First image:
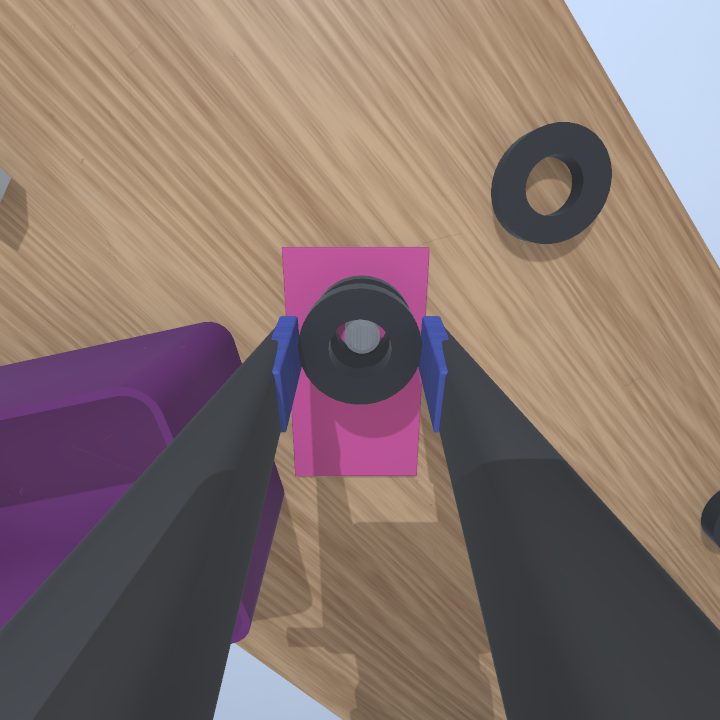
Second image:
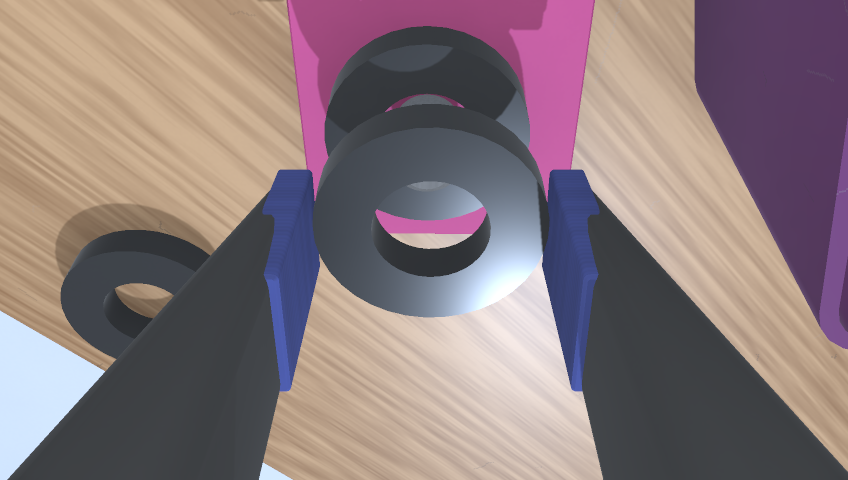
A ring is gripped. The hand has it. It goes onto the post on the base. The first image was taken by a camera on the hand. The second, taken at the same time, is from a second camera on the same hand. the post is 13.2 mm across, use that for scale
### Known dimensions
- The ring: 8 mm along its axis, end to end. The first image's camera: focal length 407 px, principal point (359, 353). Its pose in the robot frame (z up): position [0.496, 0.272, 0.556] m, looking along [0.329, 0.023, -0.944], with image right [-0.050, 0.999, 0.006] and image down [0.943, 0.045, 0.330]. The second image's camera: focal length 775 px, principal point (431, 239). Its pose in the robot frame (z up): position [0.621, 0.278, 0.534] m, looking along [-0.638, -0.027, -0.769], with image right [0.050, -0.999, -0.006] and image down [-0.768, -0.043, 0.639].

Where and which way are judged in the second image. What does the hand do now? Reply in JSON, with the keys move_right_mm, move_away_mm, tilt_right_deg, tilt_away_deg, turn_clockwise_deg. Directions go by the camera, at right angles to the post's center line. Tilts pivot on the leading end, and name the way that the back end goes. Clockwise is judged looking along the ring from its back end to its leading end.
{"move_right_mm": -0.9, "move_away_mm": -1.5, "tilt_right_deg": 0, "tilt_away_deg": 2, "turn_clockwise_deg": 0}
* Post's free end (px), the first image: (362, 338)
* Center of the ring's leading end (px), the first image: (359, 341)
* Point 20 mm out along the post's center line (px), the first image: (362, 356)
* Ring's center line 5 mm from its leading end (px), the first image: (359, 346)
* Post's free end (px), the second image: (426, 169)
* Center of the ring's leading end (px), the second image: (431, 204)
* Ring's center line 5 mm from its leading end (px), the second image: (431, 220)
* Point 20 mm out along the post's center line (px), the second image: (425, 237)
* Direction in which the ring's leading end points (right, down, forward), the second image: [0.00, -0.61, 0.79]
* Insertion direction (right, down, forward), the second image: [0.01, -0.64, 0.77]
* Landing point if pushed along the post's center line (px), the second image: (431, 175)
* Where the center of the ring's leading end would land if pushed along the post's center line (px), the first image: (359, 334)

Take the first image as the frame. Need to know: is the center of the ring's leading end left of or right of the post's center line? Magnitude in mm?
Left, 0.8 mm

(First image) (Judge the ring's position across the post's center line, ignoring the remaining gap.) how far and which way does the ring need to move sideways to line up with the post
0.8 mm right
